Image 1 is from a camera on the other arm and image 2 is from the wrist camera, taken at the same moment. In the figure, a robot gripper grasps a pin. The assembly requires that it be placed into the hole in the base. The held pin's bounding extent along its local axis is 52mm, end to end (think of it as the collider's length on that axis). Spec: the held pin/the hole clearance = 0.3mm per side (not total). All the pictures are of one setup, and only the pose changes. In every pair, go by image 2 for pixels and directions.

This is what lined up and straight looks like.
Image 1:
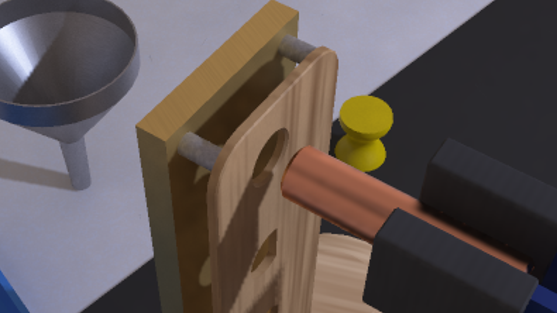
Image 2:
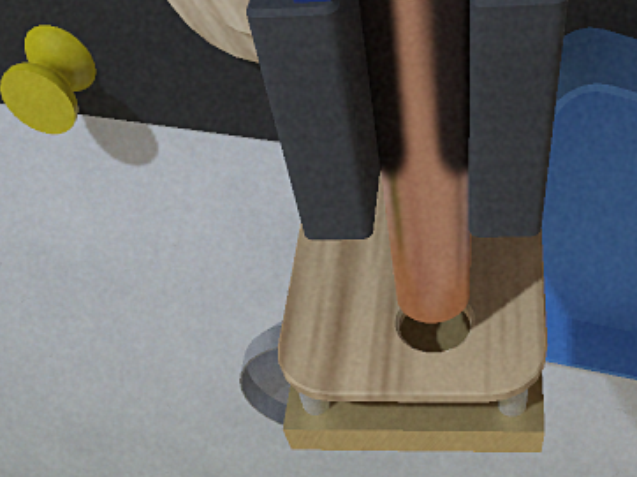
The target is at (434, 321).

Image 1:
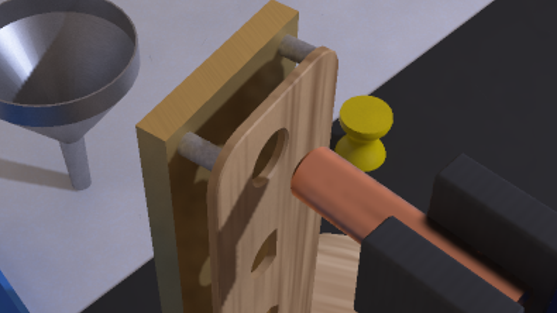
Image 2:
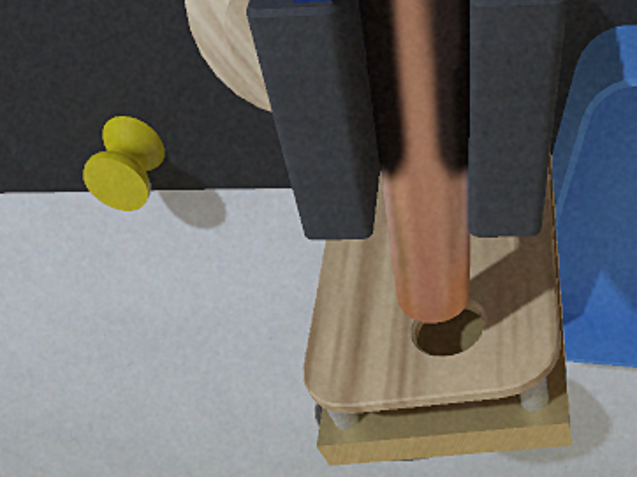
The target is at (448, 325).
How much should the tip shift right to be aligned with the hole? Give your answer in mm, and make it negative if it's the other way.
+1.0
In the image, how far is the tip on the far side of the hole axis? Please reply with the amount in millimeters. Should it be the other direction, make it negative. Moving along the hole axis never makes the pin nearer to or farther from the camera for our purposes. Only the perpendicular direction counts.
-1.3
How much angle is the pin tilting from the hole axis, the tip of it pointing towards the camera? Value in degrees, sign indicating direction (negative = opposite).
-5
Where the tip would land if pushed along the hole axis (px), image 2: (444, 332)

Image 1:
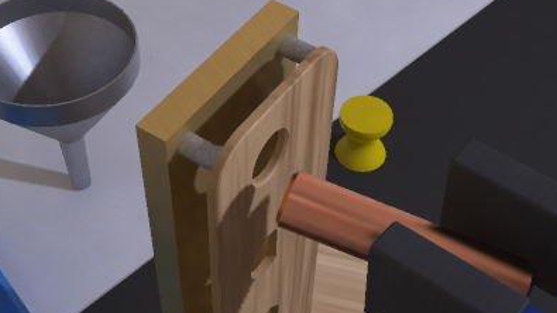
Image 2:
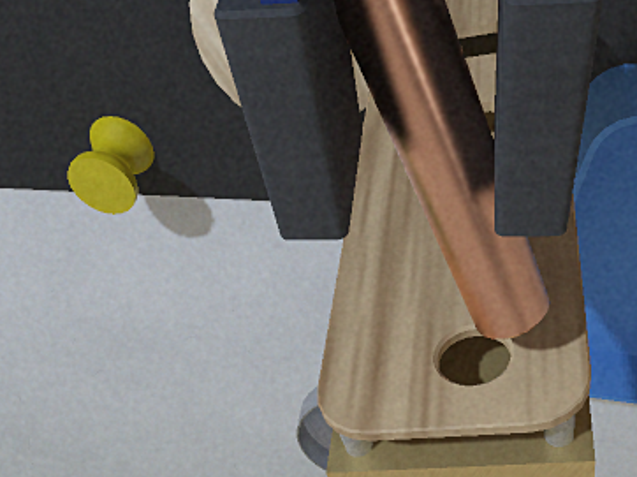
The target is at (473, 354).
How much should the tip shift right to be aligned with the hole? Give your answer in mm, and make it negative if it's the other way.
-7.3
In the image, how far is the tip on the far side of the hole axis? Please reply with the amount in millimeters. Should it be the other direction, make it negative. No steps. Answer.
-0.9
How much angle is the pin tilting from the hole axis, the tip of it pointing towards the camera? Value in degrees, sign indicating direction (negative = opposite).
+10
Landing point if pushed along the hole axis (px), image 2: (516, 352)

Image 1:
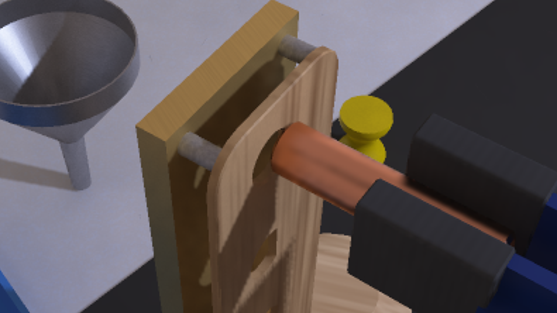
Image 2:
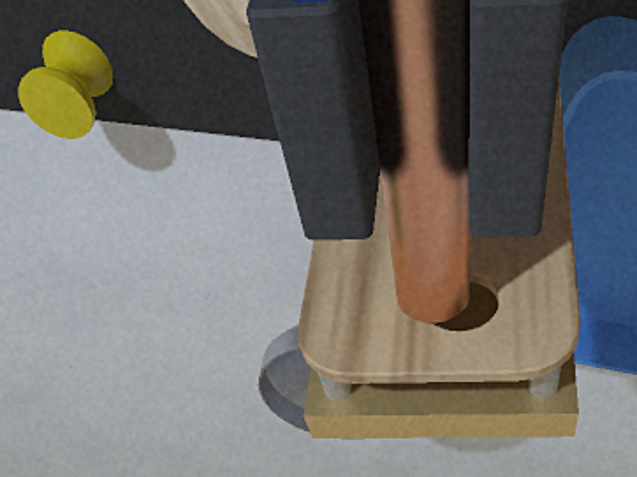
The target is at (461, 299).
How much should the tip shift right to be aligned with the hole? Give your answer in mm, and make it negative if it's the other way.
+4.6
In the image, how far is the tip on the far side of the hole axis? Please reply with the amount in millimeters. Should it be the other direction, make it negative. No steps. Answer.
+0.5
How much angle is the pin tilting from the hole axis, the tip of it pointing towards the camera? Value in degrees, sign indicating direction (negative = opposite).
-1
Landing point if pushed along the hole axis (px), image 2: (433, 299)

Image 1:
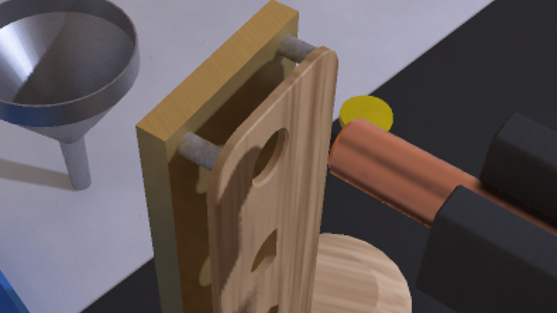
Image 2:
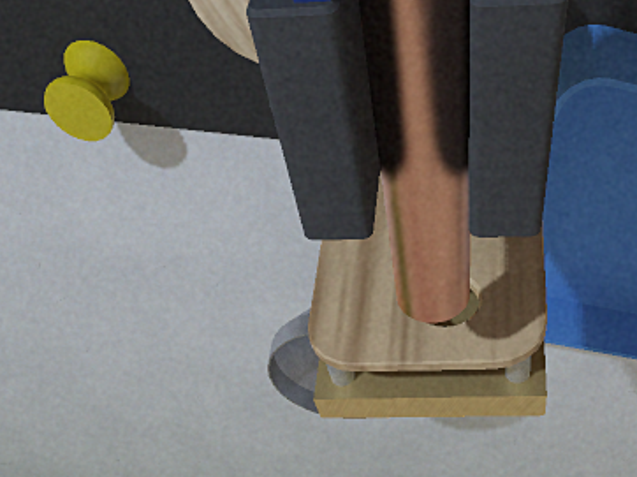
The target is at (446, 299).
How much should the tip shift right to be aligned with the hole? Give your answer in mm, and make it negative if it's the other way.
+2.4
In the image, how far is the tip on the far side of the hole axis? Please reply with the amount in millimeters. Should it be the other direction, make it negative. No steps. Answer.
-13.7
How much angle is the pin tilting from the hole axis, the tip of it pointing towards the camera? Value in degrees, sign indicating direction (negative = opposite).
0
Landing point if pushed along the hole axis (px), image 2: (440, 355)

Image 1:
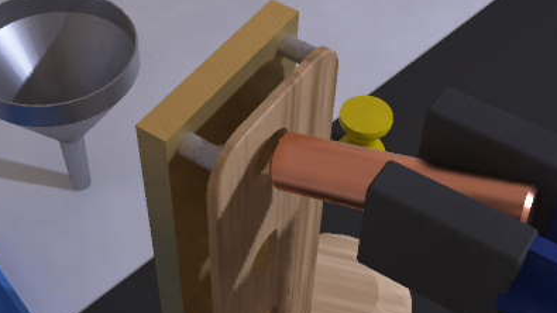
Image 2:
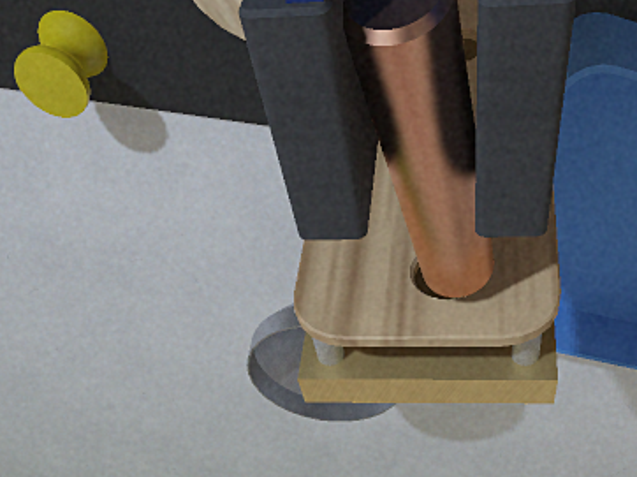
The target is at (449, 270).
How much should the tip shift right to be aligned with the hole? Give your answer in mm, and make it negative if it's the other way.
-1.6
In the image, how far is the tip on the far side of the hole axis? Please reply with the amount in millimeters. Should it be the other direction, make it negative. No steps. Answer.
-3.5
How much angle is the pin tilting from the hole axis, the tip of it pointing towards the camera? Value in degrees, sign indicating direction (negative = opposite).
-13
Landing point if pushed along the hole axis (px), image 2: (458, 284)
